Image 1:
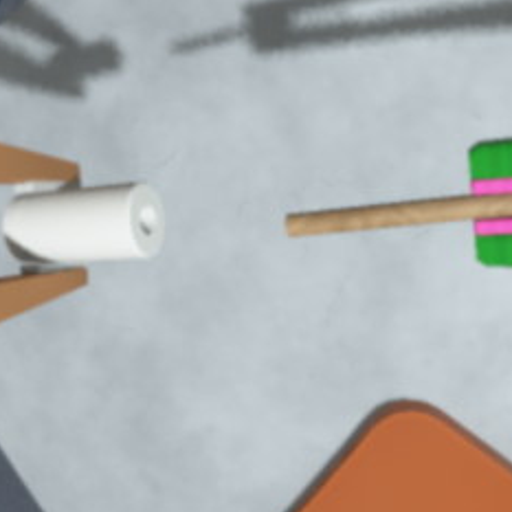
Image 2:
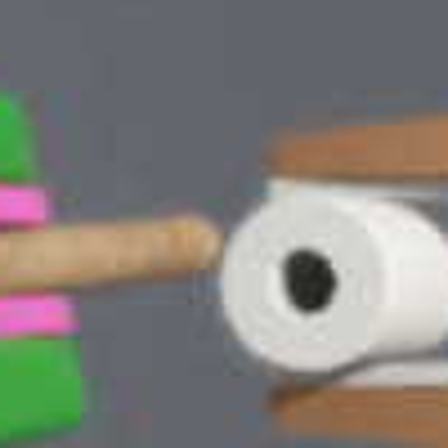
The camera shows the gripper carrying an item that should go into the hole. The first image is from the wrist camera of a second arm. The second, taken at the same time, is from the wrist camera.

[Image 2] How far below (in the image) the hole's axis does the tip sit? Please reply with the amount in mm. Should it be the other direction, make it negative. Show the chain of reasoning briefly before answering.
Tip at (192, 245), hole at (303, 282)
Gap along the axis ≈ 27.1 mm
Pushed straight in, it lands at (294, 248)
Its miss has a component of 33.9 px toward the top of the picture
Scale that way ≈ 12.54 px/mm
Offset = 33.9 / 12.54 = 2.7 mm
Final answer: -2.7
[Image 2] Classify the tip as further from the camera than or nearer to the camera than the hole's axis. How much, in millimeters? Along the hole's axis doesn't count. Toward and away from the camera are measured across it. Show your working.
Image 2: tip at (192, 245), hole at (303, 282)
Image 1: tip at (288, 225), hole at (147, 219)
Let g be the gap along the axis, d the offset away from image 2's camera, and s the offset downward in image 2
s ≈ -2.7 mm
In image 2 it looks 7.8 mm out along the axis: 0.26 g + 0.97 d + 0.02 s = 7.8
In image 1 it looks 24.1 mm out along the axis: 0.88 g + 0.48 d + 0.01 s = 24.1
Solving: g = 26.9 mm, d = 0.9 mm
Final answer: Further, 0.9 mm
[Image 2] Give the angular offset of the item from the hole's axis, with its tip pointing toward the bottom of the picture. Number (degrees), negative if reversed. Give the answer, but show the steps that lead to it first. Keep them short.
Tip at (192, 245)
30 mm back along its center line: (33, 262)
If it were straight, that would be at (39, 241)
The difference has a component of 21.7 px toward the bottom of the picture
At about 16.94 px/mm, that's 21.7 / 16.94 = 1.3 mm
Its tail end leans asin(1.3 / 30) = 2° that way, so its tip points toward the top of the picture
Final answer: -2
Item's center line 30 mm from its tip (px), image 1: (462, 207)
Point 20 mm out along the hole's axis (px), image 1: (247, 212)
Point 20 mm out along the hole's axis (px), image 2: (231, 284)
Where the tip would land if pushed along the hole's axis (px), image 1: (150, 233)
